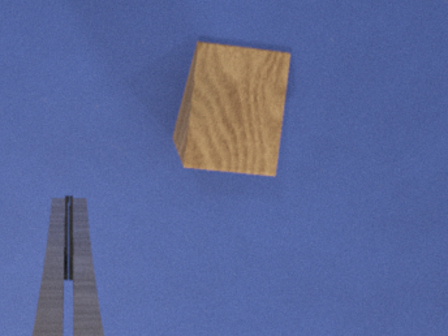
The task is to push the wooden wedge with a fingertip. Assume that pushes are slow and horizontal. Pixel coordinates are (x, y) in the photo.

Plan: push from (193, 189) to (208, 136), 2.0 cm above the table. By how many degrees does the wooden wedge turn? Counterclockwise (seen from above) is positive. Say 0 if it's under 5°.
-12
